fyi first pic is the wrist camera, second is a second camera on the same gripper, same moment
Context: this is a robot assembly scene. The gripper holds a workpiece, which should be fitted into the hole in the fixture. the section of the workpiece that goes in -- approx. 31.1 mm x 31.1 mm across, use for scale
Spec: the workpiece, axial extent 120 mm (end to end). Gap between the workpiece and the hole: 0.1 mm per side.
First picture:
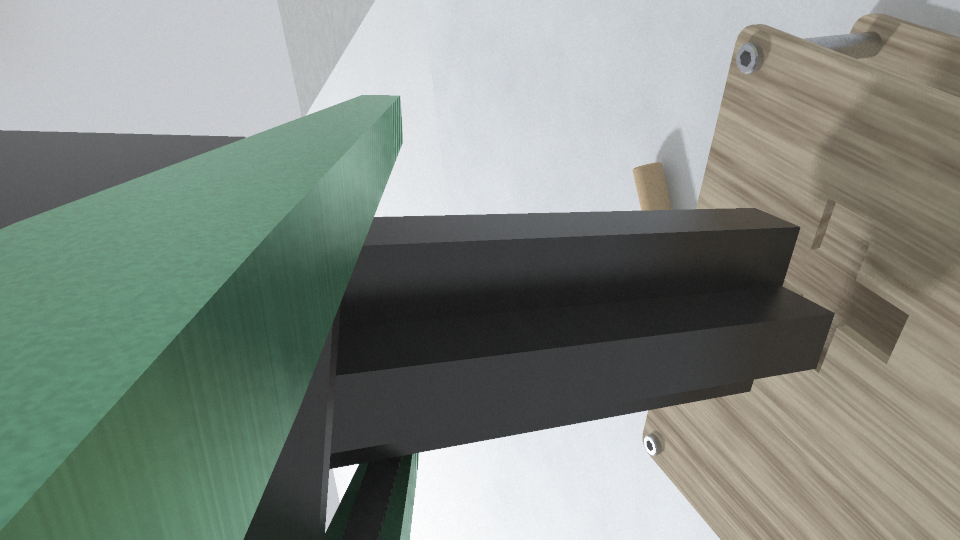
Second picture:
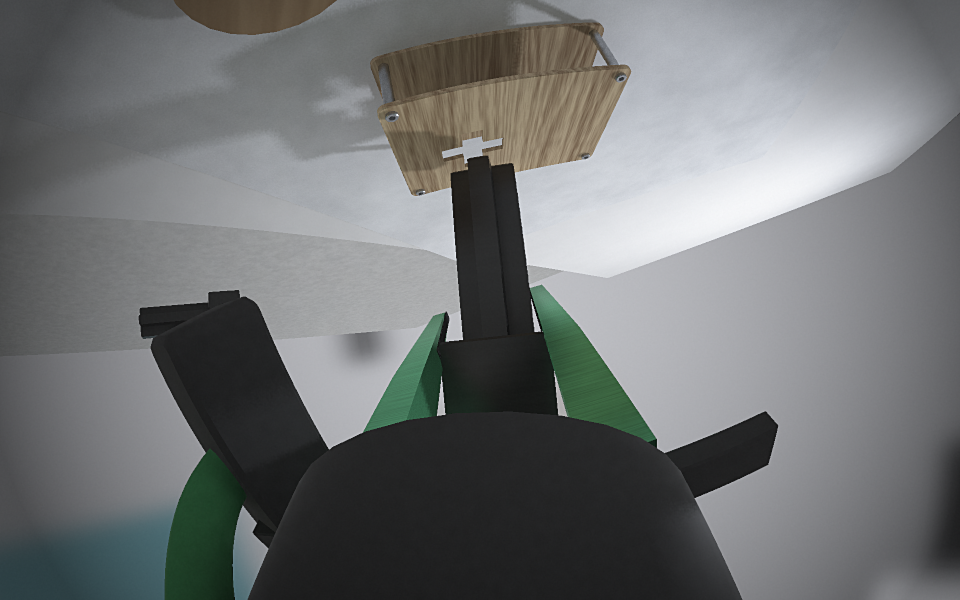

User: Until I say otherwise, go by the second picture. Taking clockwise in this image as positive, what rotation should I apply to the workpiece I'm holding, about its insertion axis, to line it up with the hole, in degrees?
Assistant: +9°
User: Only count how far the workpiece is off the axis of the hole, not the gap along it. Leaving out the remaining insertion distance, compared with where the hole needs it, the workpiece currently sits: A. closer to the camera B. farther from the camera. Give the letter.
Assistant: B
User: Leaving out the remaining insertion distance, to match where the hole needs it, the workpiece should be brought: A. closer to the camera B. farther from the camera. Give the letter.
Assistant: A
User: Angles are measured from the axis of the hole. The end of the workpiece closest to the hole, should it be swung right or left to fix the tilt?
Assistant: It should be swung left.
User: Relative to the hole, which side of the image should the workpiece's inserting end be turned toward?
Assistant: Left
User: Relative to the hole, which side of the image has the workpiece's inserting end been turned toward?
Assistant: Right
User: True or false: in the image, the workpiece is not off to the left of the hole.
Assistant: True
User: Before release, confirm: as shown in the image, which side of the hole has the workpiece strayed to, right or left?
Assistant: Right
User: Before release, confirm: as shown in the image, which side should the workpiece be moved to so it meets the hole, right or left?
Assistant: Left
